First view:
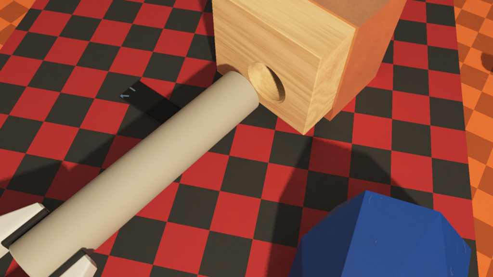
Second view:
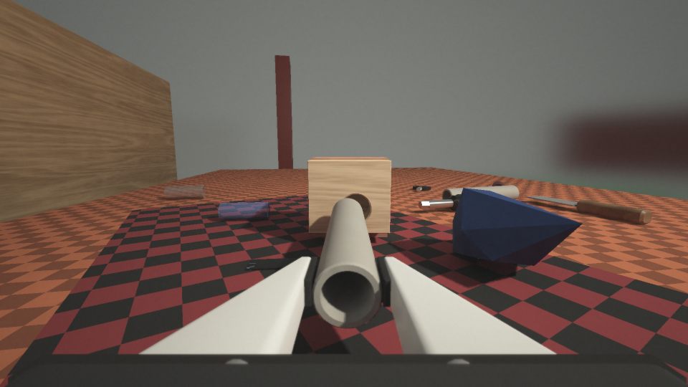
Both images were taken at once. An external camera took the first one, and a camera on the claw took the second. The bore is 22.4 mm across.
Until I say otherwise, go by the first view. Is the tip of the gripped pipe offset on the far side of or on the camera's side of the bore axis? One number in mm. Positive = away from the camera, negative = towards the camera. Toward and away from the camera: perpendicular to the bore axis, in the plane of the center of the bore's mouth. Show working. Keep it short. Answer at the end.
Tip at (241, 90), bore at (266, 83)
Gap along the axis ≈ 11.0 mm
Pushed straight in, it lands at (257, 77)
Its miss has a component of 3.5 px away from the camera
Scale that way ≈ 1.03 px/mm
Offset = 3.5 / 1.03 = 3.4 mm
=> +3.4
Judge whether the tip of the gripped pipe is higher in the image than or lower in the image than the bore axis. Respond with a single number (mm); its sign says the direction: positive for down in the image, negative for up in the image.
-4.9
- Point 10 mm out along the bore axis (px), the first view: (252, 95)
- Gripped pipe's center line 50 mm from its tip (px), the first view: (163, 155)
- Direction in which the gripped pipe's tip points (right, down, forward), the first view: [0.68, -0.62, 0.40]
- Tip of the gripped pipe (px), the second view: (347, 213)
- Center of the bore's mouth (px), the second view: (355, 209)
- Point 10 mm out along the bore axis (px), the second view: (355, 212)
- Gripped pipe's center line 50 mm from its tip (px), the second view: (347, 233)
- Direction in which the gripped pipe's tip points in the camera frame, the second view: [0.00, -0.13, 0.99]
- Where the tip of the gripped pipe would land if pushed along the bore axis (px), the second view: (347, 210)
